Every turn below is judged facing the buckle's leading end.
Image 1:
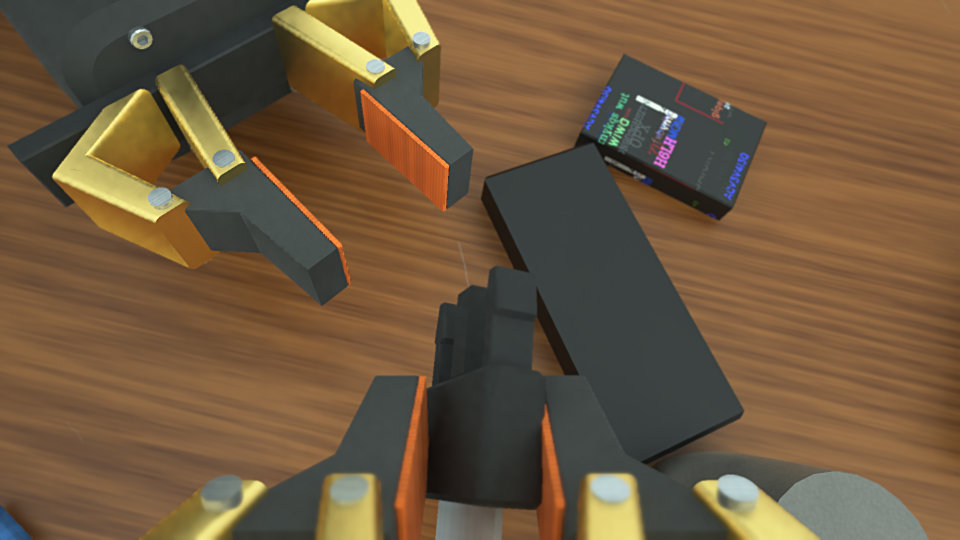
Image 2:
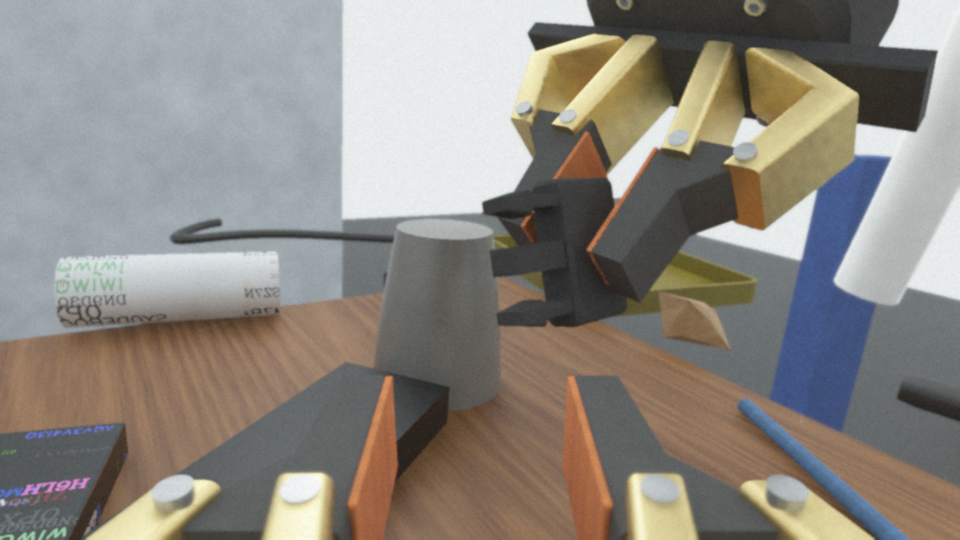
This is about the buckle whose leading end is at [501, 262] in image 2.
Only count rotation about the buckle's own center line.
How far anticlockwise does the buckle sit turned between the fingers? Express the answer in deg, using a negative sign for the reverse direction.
24
